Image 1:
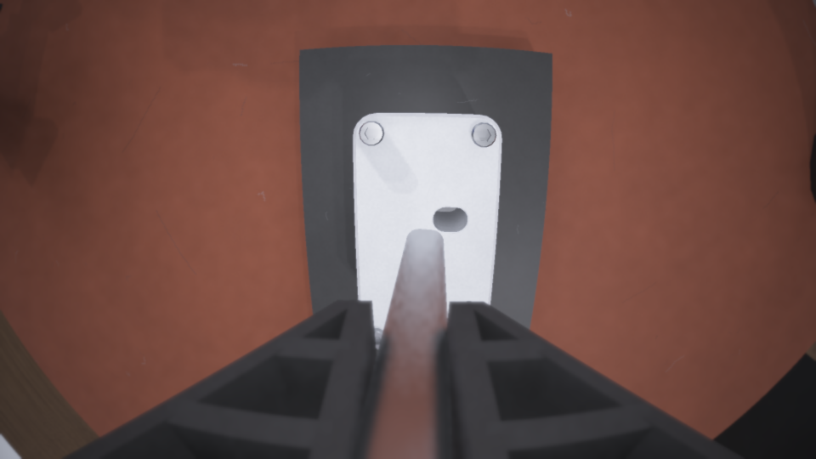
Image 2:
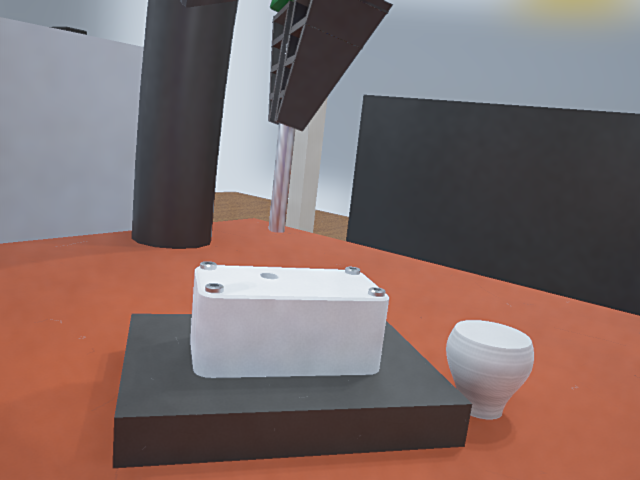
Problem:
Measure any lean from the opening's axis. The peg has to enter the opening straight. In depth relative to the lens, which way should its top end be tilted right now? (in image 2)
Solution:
Away from the lens
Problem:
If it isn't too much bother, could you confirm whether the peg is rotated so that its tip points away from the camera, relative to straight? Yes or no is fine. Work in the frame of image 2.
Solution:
Yes
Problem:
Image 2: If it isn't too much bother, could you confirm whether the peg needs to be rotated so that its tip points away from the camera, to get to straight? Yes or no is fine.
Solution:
No
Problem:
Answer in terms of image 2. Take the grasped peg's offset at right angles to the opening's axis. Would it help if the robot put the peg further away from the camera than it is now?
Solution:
Yes
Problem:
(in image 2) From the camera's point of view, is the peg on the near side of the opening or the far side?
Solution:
The near side.
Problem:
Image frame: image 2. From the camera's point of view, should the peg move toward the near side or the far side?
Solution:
Toward the far side.
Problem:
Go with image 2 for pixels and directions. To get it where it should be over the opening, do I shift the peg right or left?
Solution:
left
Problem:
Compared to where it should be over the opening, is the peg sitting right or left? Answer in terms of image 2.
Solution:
right
